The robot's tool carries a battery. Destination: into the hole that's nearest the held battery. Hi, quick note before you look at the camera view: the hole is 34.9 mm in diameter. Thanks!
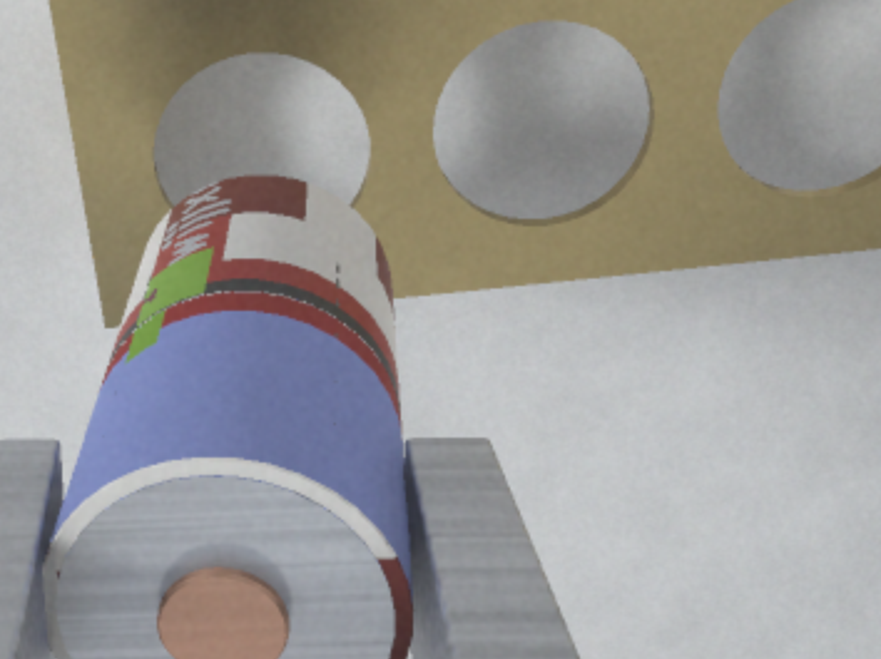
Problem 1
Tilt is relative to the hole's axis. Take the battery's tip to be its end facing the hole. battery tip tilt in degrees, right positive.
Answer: 5

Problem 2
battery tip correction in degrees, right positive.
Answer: -5

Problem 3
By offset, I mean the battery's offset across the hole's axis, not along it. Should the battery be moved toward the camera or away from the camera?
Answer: toward the camera

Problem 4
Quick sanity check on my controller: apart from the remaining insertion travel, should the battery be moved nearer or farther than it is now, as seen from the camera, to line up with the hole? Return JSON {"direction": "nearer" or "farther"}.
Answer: {"direction": "nearer"}

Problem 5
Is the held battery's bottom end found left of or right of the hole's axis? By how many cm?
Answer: 0.07 cm left

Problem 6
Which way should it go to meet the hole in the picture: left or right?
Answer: Right
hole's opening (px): (262, 156)
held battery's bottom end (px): (264, 289)
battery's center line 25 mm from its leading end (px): (251, 394)
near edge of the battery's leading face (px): (258, 173)
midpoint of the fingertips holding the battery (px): (232, 513)
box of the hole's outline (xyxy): [153, 53, 370, 254]
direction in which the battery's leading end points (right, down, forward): [0.08, -0.36, 0.93]
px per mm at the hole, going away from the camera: 5.8
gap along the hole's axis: 4.24 cm
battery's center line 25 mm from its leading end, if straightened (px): (270, 394)
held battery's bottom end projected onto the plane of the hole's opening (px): (258, 165)
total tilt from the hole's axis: 5°
